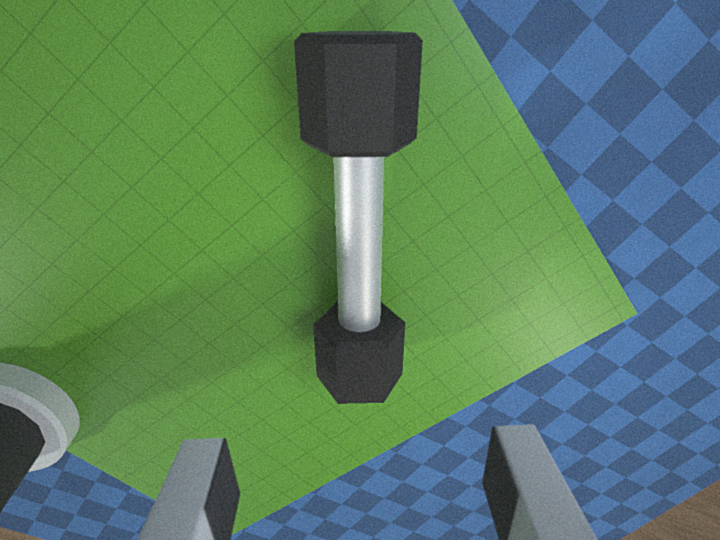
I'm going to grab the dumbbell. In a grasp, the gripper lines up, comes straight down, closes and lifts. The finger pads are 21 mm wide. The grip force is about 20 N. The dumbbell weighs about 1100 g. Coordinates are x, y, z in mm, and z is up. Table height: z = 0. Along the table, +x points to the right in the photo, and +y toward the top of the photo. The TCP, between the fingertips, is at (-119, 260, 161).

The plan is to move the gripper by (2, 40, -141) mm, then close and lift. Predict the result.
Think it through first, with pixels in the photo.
Open fingertips: (290, 150) and (421, 145)
Their height above the table: 21 mm
Way in: clear.
The fingers overlap it by 26 mm from their tips.
Width at the pads: 54 mm
Once gripped, the pads press on it head-on.
Weight: about 1100 g
Center of mass: (359, 241), 50 mm horizontally from the middle of where it's gripped
That's more twist than the pads can resist.
Answer: It swings in the fingers, since they grip too far from its center of mass.
